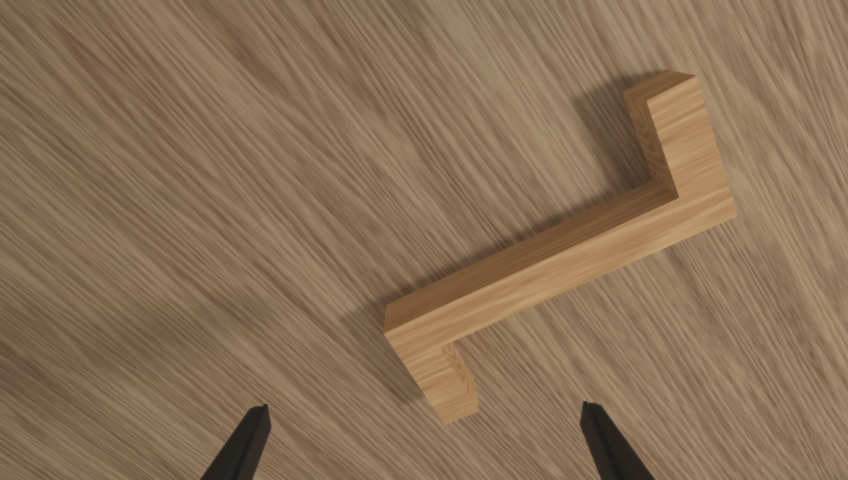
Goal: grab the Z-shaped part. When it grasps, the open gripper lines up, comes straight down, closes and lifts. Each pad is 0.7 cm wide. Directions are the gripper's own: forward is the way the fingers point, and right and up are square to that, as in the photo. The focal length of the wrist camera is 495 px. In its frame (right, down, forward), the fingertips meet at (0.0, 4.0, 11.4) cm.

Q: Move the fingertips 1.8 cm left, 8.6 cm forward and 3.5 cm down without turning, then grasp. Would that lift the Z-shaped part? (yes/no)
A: yes
